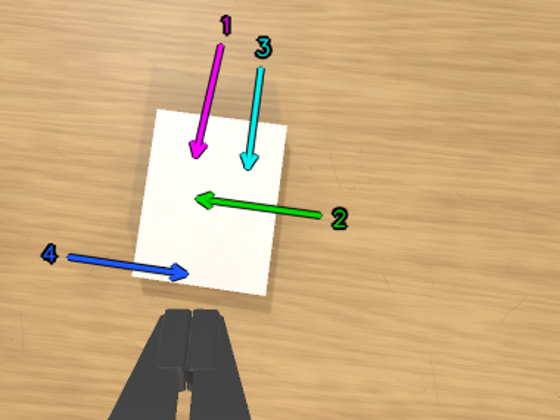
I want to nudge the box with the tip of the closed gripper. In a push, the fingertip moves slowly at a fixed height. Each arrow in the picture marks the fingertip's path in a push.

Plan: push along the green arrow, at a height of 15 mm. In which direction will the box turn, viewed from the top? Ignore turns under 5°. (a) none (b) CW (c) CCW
a
